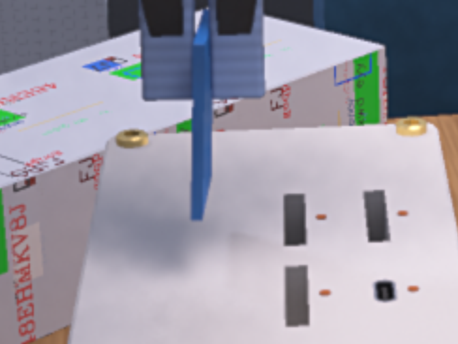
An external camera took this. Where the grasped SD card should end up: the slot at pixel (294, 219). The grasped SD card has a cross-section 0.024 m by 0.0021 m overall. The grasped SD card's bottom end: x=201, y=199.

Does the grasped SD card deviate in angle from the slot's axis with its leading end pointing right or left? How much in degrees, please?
Left, 4°

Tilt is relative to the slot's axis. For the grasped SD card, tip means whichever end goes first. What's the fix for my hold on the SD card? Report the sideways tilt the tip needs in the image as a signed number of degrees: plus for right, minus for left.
4°

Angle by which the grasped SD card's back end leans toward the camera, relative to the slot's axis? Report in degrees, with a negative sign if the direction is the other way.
-2

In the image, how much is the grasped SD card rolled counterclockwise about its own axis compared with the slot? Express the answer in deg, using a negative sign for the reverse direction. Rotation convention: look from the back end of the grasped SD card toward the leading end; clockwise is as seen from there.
-2

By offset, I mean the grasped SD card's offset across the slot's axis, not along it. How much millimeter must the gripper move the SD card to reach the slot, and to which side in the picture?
16.8 mm to the right

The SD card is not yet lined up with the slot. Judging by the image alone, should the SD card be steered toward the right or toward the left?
Toward the right

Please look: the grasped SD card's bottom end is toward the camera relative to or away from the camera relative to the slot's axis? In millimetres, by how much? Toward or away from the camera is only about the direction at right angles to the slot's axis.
Toward, 11.5 mm

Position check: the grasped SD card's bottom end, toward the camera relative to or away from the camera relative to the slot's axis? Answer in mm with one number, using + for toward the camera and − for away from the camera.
+11.5
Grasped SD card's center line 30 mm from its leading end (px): x=203, y=37
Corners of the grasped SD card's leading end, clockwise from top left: x=200, y=177, x=211, y=178, x=202, y=221, x=190, y=220
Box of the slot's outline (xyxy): [283, 193, 307, 246]
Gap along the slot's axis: 9.5 mm
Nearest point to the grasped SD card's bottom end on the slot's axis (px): x=292, y=171
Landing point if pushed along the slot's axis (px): x=204, y=247
